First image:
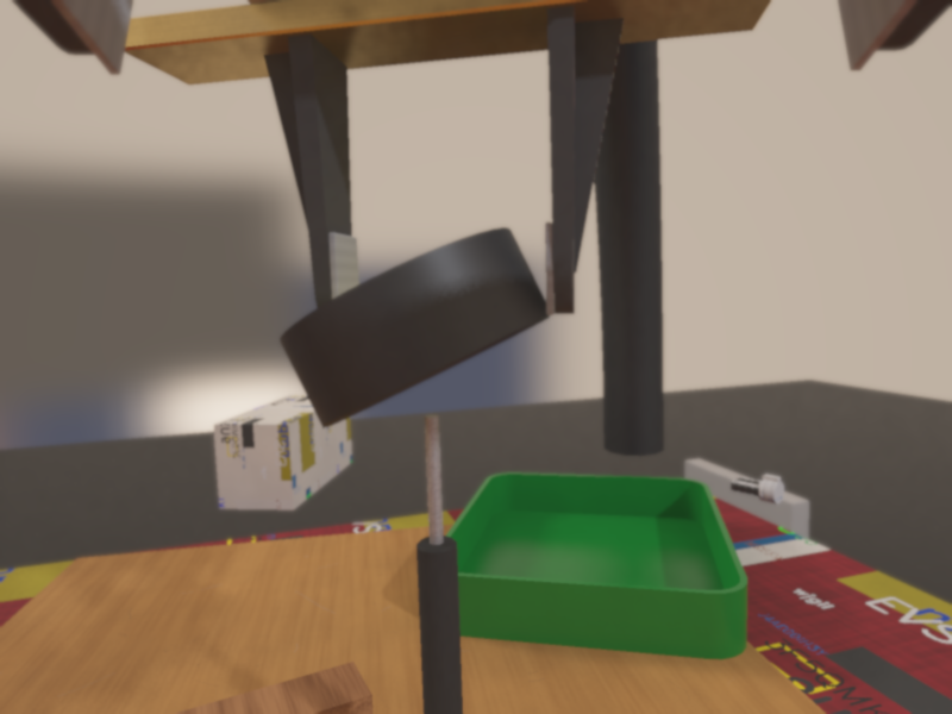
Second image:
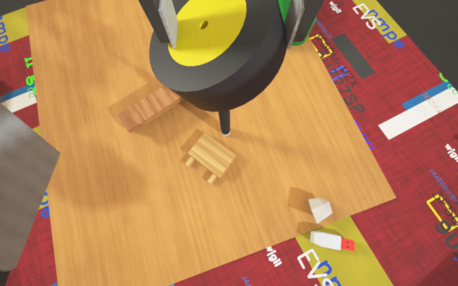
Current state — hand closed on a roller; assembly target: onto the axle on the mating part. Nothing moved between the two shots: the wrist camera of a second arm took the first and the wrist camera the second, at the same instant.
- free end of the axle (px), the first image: [431, 416]
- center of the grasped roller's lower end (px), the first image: [439, 371]
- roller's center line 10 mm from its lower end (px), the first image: [418, 328]
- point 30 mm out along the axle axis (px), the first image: [426, 279]
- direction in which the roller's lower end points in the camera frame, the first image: [0.44, 0.90, 0.02]
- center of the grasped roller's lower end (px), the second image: [227, 56]
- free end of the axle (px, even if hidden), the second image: [220, 59]
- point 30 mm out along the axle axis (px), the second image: [215, 6]
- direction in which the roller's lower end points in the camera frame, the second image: [0.43, 0.24, 0.87]
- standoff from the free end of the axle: 10.7 mm
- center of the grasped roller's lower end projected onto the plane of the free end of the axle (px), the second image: [227, 71]
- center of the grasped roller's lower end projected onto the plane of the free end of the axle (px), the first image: [441, 422]
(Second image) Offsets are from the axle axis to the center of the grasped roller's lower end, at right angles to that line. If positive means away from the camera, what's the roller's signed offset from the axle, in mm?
-6.8 mm
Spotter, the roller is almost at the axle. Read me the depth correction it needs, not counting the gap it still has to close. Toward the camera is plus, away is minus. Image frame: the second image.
-6.8 mm
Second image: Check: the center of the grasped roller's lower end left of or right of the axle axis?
right
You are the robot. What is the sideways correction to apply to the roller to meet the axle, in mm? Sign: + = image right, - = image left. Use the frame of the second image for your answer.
-3.4 mm
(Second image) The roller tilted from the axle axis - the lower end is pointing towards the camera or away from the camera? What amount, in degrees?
1° towards
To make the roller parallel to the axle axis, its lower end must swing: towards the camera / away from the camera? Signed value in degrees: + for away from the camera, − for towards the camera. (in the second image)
1
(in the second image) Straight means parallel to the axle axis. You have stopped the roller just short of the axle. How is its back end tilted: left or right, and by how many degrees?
Left, 25°
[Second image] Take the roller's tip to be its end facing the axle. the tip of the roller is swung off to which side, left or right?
right
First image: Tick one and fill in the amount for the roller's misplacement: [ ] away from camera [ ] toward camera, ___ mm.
Toward camera, 7.3 mm
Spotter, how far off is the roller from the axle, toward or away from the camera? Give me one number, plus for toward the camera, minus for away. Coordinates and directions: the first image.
+7.3 mm
